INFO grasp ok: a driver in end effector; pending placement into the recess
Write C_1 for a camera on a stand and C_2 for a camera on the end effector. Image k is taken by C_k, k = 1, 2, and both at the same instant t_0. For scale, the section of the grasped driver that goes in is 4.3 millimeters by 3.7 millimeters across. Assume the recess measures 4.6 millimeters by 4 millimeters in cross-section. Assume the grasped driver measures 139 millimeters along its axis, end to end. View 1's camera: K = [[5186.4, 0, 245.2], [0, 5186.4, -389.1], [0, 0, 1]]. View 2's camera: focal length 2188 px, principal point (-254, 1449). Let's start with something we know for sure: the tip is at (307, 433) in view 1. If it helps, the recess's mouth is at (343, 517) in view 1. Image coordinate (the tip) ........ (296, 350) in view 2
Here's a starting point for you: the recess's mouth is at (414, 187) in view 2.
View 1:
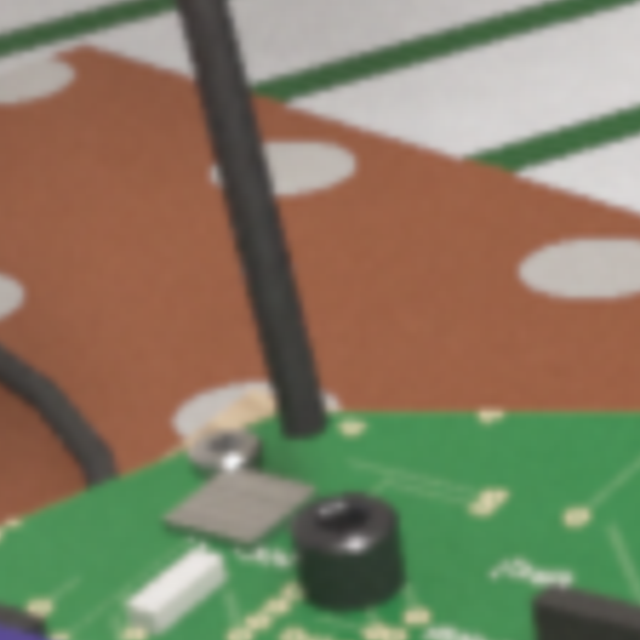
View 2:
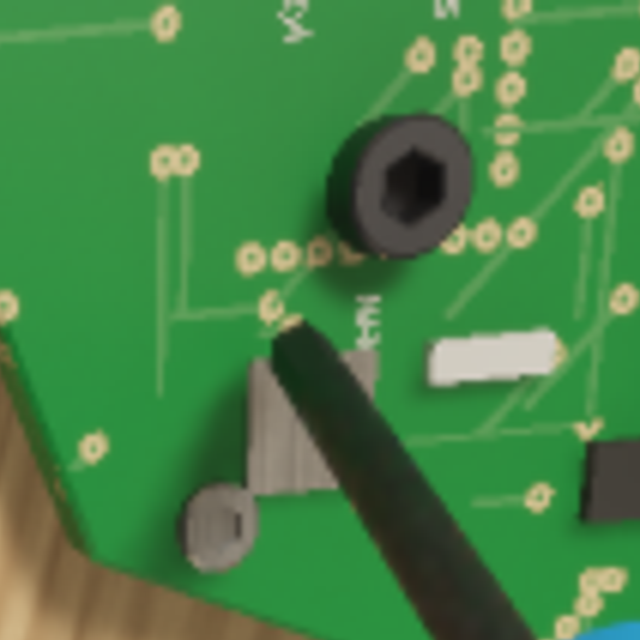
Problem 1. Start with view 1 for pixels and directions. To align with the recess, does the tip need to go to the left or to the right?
Right
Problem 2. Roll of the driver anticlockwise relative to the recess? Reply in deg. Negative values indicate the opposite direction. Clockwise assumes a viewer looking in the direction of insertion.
-4
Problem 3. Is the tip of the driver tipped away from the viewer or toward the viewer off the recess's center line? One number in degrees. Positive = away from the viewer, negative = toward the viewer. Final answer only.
-11
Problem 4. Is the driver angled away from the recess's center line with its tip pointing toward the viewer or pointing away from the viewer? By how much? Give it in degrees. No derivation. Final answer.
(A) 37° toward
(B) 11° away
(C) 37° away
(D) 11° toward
D
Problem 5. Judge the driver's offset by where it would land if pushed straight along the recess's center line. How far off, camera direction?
12.4 mm too far from the camera.
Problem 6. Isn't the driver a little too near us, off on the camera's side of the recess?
No
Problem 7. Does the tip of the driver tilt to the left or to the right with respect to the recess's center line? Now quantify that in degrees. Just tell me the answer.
5° right
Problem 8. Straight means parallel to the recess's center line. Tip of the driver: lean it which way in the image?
Left
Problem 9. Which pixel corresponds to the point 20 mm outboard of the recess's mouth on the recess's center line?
(309, 297)
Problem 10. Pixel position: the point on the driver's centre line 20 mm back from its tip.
(251, 205)
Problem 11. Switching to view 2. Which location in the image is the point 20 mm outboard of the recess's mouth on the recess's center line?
(522, 192)
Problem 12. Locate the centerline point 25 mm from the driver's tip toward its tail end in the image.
(371, 466)
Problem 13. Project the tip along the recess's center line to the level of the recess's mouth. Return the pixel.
(291, 349)
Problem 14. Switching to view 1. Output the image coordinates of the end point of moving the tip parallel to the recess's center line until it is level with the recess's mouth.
(309, 447)
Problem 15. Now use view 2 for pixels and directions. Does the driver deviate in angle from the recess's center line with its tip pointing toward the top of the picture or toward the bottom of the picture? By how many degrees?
11° up
